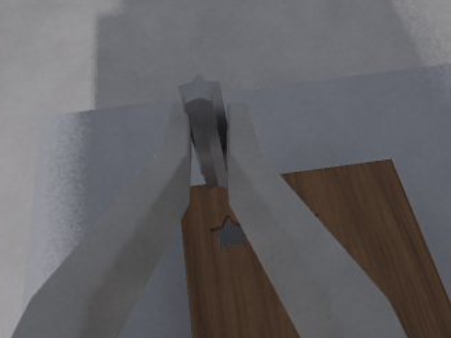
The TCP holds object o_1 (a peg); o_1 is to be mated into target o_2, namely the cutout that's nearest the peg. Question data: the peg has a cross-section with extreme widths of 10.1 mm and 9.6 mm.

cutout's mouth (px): x=230, y=232
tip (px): x=218, y=177
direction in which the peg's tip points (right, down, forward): [0.14, 0.66, 0.74]
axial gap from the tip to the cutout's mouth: 23 mm
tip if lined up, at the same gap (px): x=227, y=189
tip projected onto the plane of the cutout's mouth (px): x=222, y=220
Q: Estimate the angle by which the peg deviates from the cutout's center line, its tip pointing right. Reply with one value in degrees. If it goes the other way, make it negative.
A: 4
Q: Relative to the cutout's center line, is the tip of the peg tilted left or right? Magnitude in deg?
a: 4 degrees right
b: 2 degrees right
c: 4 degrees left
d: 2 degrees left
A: a
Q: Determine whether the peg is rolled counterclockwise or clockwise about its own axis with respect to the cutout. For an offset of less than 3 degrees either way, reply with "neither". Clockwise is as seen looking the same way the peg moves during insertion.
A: clockwise
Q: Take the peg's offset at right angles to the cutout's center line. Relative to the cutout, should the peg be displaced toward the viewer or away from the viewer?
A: Toward the viewer
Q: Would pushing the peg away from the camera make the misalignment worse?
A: Yes
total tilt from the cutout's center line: 4 degrees
